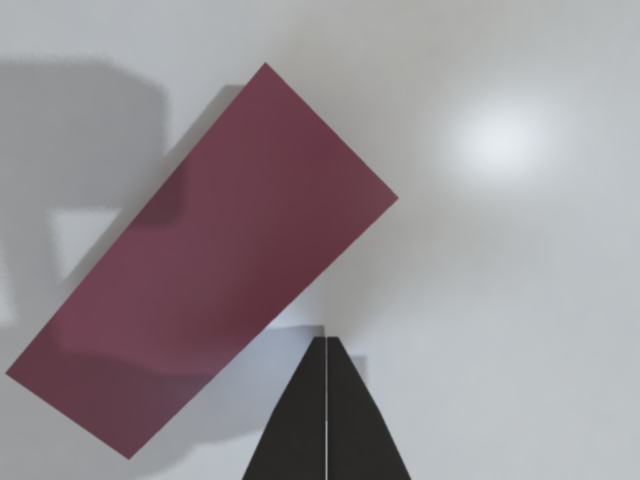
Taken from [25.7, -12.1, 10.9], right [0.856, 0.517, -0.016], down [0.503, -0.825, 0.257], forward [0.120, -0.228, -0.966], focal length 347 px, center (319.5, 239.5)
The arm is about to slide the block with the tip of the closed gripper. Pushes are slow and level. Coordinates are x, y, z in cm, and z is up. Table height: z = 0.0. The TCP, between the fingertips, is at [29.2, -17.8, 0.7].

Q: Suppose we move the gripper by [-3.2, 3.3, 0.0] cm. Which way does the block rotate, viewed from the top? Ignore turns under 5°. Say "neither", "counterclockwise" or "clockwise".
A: counterclockwise
